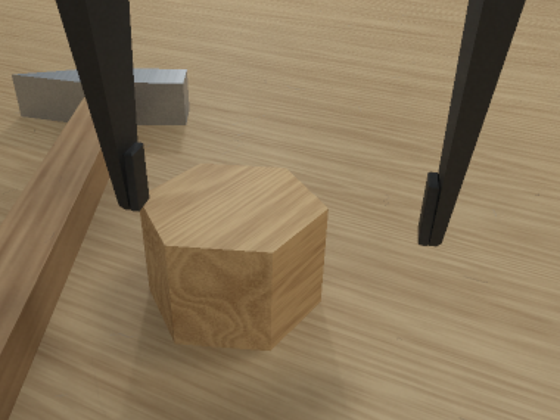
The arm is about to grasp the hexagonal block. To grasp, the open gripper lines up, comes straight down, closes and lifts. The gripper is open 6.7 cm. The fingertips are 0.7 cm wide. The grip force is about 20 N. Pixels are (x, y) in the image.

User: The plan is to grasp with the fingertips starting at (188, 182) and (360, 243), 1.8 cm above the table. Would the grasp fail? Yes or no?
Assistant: Yes
